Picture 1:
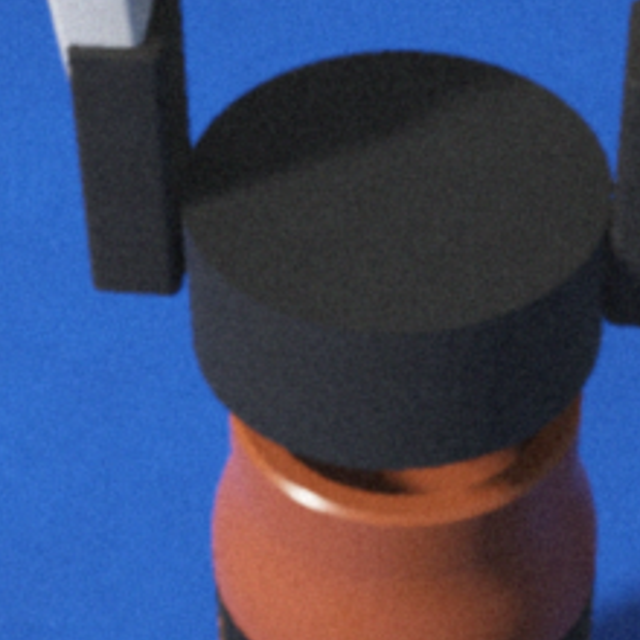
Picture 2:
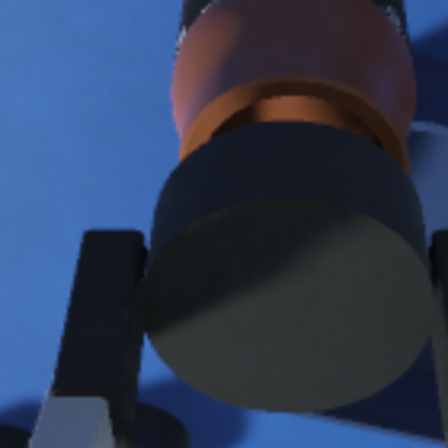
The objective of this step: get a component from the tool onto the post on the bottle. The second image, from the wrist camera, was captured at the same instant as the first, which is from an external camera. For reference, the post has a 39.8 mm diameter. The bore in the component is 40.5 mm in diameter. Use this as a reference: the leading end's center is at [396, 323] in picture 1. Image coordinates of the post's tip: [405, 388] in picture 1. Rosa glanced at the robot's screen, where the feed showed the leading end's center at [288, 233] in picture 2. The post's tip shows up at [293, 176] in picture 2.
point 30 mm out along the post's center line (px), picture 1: [406, 188]
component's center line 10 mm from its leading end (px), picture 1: [396, 255]
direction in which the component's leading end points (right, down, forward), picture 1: [0.05, 0.66, 0.75]
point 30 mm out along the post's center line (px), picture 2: [293, 297]
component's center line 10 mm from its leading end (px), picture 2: [288, 273]
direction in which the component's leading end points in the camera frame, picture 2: [0.01, -0.67, 0.74]
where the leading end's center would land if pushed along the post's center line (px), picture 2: [288, 187]
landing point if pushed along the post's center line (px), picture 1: [395, 402]

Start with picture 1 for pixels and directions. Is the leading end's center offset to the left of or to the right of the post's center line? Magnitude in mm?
1.0 mm left

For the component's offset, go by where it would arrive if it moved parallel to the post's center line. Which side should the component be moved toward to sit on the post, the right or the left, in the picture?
right

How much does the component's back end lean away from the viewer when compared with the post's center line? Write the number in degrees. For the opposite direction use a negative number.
1

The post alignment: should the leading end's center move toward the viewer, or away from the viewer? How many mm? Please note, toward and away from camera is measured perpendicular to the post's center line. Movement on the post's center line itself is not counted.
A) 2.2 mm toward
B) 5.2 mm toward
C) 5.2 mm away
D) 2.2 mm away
D

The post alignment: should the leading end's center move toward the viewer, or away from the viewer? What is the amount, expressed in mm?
2.2 mm away
